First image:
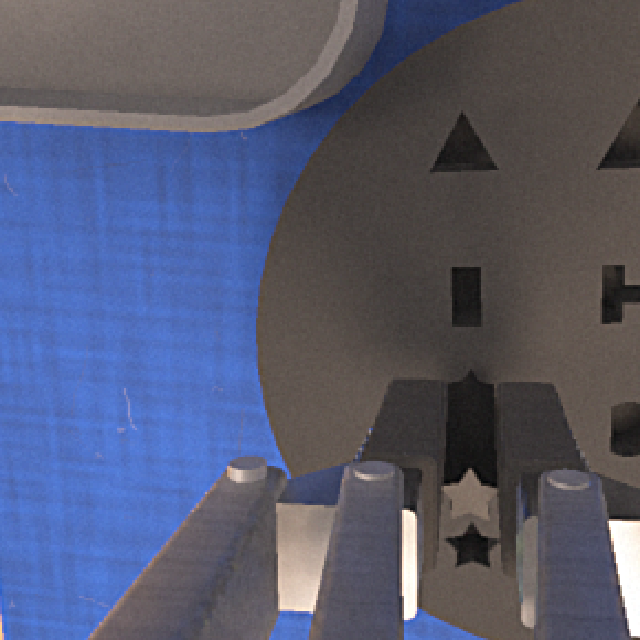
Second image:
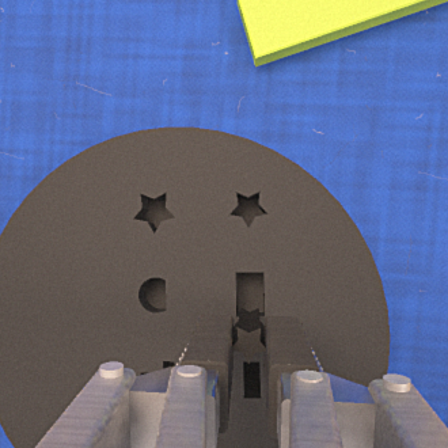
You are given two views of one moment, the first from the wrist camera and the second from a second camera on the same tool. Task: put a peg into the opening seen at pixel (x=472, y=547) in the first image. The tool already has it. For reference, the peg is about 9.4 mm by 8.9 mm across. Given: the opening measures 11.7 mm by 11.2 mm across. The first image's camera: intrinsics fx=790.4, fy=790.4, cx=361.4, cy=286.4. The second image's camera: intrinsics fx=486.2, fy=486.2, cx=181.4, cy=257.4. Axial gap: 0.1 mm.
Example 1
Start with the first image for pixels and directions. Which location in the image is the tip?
(470, 391)
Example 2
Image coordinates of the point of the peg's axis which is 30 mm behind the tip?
(470, 467)
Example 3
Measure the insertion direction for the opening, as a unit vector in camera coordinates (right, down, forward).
[0.13, -0.29, 0.95]
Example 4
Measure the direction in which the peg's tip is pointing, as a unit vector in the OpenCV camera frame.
[0.13, -0.29, 0.95]
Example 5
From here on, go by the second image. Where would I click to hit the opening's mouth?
(248, 208)
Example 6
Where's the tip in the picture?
(249, 320)
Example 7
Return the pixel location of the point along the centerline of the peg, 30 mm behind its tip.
(249, 337)
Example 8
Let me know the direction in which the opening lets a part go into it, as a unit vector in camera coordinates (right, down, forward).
[0.14, -0.02, 0.99]
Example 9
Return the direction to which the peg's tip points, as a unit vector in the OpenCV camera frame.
[0.14, -0.02, 0.99]
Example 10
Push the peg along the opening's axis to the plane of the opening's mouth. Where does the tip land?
(249, 319)
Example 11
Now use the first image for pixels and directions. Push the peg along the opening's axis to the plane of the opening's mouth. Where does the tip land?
(470, 390)
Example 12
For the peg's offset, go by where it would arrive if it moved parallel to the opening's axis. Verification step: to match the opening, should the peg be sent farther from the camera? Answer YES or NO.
YES
